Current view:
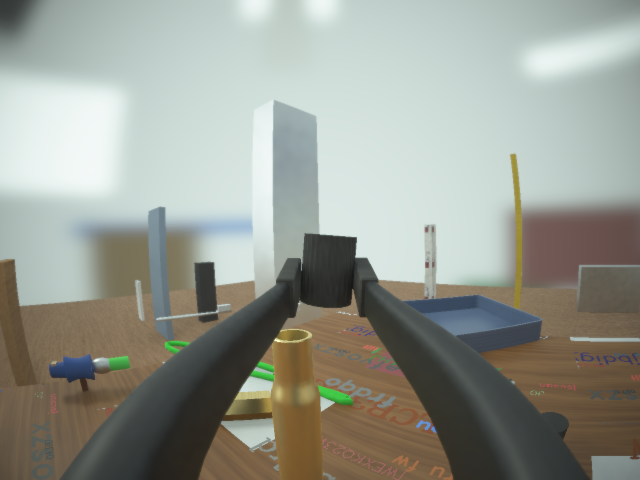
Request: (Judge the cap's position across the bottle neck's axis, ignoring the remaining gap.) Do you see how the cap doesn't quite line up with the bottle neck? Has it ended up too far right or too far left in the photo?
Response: It's ended up too far right.

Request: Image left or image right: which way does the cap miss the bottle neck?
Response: Image right

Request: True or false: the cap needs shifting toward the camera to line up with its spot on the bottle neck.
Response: True

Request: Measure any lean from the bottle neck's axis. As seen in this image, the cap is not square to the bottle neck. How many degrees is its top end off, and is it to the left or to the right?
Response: 6 degrees, to the right

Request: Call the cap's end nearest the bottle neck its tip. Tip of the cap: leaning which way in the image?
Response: Left

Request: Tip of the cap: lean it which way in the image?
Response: Right
